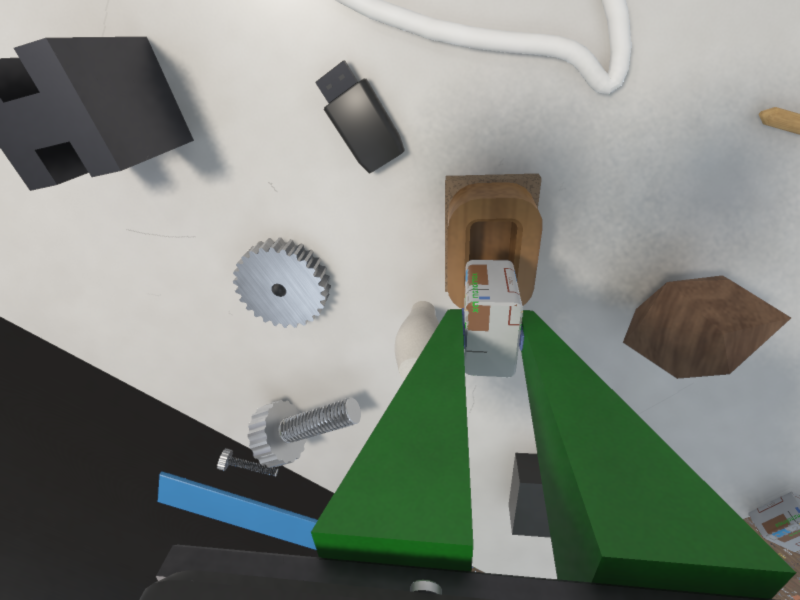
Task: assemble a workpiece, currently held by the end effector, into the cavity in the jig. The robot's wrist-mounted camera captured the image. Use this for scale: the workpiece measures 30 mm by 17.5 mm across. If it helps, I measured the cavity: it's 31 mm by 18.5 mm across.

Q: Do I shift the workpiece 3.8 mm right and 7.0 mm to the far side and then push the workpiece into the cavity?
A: Not yet. That move goes the wrong way. Tilt the workpiece's back end 2 degrees to the far side, pivoting on its leading end. Shift the workpiece 3.8 mm right and 7.0 mm to the near side. Then guide it straight in.
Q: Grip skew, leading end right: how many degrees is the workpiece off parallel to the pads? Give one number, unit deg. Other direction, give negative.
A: +2
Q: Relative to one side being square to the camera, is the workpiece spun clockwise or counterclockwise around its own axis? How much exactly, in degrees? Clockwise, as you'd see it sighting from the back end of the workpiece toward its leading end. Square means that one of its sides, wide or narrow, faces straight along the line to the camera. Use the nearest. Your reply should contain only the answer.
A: Clockwise, 7 degrees
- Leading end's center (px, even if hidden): (487, 294)
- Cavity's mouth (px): (492, 258)
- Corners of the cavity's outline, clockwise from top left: (470, 223), (518, 222), (511, 290), (468, 290)
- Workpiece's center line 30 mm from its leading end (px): (491, 340)
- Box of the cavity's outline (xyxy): [468, 222, 518, 290]
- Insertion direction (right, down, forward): [0.11, -0.54, 0.84]
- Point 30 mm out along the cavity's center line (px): (498, 298)
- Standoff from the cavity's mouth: 15.4 mm
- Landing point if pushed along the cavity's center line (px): (484, 274)
